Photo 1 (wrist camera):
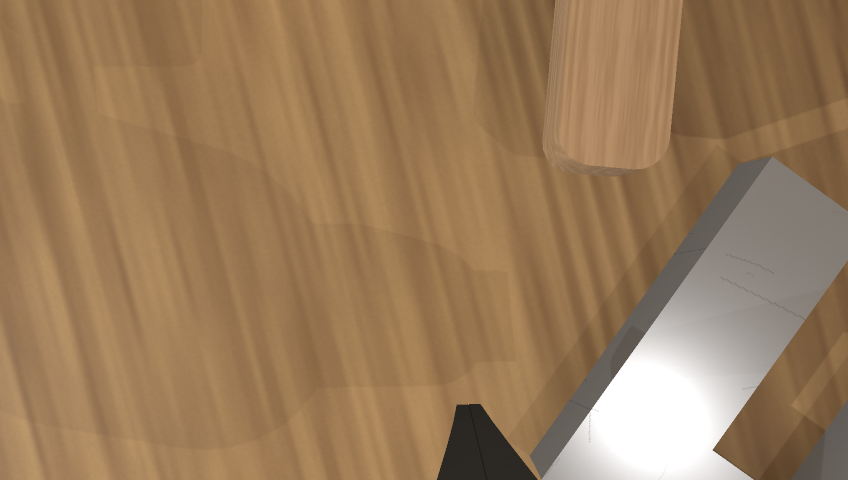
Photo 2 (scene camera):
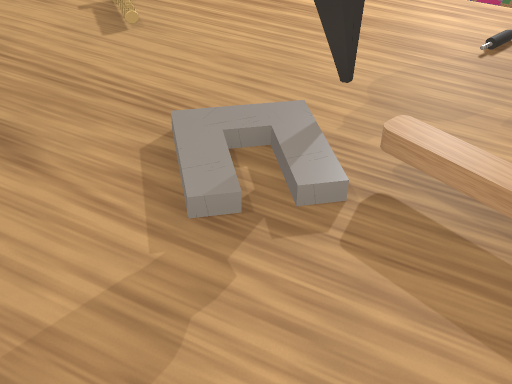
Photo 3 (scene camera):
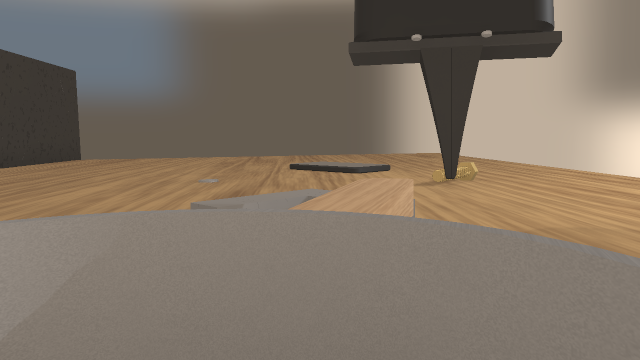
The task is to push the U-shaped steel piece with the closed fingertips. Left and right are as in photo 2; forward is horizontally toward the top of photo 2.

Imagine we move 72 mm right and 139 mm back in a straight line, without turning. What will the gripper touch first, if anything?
The pan
